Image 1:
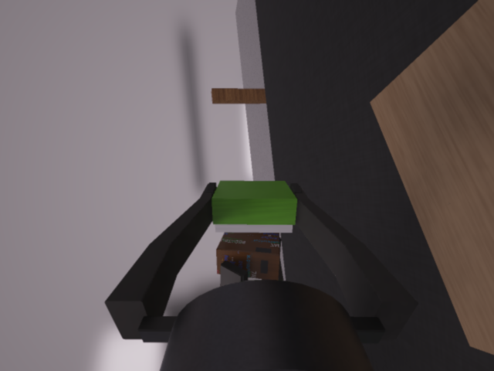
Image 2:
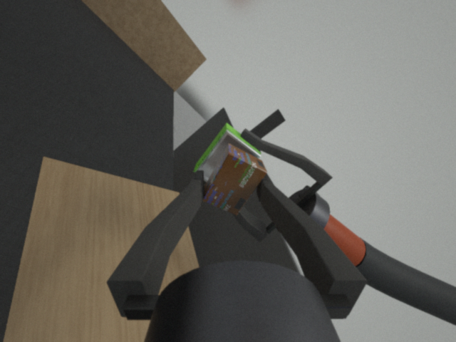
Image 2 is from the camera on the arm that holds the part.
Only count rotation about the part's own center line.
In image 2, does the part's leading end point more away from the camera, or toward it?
away
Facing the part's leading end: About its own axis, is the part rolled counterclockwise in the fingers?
yes
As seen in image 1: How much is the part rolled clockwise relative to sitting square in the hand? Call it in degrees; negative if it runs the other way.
-27
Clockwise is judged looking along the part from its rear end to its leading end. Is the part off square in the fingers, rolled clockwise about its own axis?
yes
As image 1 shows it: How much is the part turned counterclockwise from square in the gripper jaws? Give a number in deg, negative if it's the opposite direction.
+27
